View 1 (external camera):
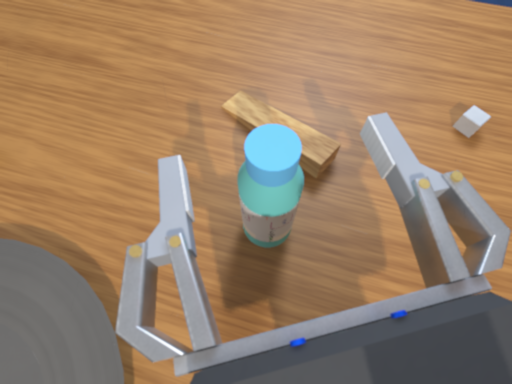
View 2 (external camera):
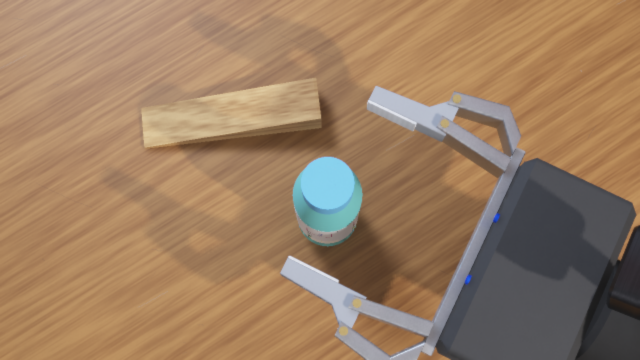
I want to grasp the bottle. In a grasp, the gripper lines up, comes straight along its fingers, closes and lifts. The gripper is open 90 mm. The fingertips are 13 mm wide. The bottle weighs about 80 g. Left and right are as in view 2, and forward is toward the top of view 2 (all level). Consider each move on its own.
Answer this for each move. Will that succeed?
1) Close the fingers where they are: Yes.
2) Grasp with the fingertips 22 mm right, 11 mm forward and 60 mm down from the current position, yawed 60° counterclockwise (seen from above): No.
